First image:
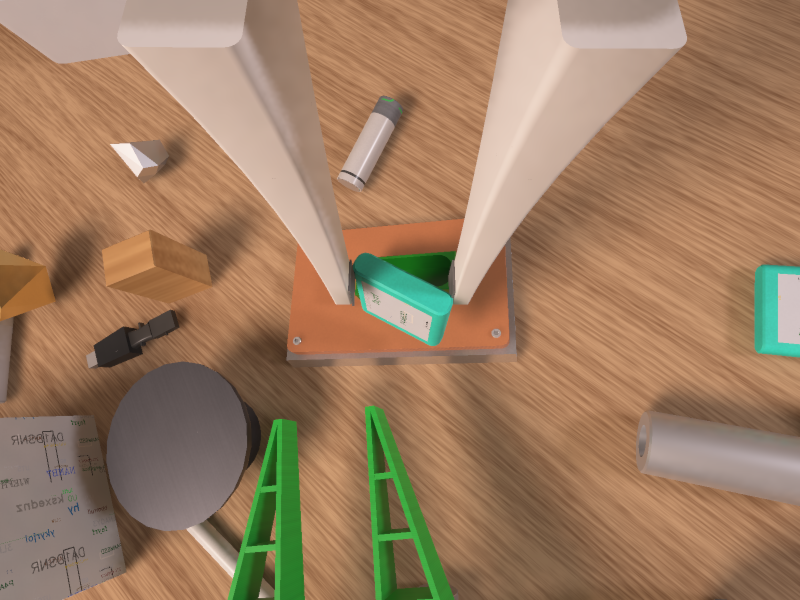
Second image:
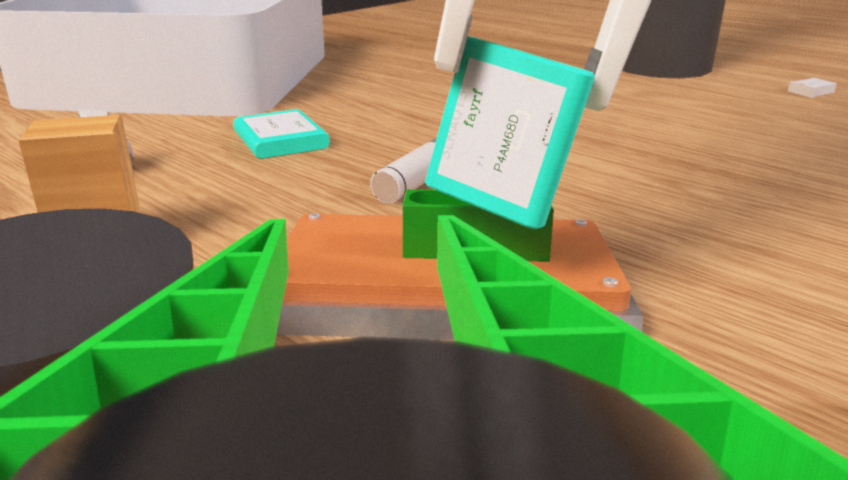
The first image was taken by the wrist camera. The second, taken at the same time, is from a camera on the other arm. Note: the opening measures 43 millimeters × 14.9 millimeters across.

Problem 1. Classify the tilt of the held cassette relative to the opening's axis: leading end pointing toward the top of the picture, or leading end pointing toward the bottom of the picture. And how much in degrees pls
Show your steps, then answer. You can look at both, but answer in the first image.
Leading end at (402, 319)
30 mm back along its center line: (402, 295)
If it were straight, that would be at (382, 297)
The difference has a component of 1.0 px toward the top of the picture
At about 2.6 px/mm, that's 1.0 / 2.6 = 0.4 mm
Its tail end leans asin(0.4 / 30) = 1° that way, so its leading end points toward the bottom of the picture
So: Down, 1 deg
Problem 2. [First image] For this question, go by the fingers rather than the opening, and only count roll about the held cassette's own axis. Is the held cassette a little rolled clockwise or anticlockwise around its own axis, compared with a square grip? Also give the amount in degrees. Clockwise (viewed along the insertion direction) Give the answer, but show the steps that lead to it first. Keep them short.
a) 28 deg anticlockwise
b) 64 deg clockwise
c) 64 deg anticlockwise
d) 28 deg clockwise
Across its leading end, its midline runs from (365, 300) to (439, 339)
Square in the fingers, that would run from (359, 319) to (444, 320)
So it's rolled about 28° clockwise
So: d
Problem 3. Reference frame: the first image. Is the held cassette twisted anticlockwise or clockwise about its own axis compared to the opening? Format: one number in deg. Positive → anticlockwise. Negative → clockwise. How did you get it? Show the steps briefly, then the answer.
Across its leading end, its midline runs from (365, 300) to (439, 339)
Matched to the opening, that would run from (360, 318) to (444, 321)
So it's rolled about 27° clockwise
So: -27
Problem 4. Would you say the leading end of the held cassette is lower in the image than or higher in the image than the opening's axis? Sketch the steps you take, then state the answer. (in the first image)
Leading end at (402, 319), opening at (404, 272)
Gap along the axis ≈ 5.1 mm
Pushed straight in, it lands at (405, 323)
Its miss has a component of 50.4 px toward the bottom of the picture
Scale that way ≈ 2.16 px/mm
Offset = 50.4 / 2.16 = 23.3 mm
So: Lower
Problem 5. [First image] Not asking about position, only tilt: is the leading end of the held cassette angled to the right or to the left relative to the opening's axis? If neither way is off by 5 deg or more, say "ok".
Left
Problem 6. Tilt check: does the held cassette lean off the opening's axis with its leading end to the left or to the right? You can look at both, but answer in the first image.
Left
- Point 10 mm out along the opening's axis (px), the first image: (398, 264)
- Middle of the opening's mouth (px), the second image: (477, 198)
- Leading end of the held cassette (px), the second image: (482, 204)
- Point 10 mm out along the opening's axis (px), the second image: (478, 167)
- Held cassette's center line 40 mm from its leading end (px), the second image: (525, 64)
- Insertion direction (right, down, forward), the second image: [-0.01, 0.94, 0.35]
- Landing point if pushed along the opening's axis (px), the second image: (481, 221)
